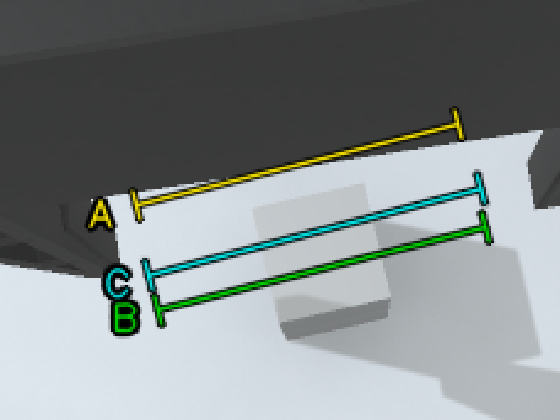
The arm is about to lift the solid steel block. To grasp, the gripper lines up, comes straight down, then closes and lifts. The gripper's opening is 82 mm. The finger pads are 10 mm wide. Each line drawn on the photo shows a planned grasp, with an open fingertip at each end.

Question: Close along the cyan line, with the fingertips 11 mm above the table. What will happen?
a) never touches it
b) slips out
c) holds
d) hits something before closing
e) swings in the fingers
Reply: c
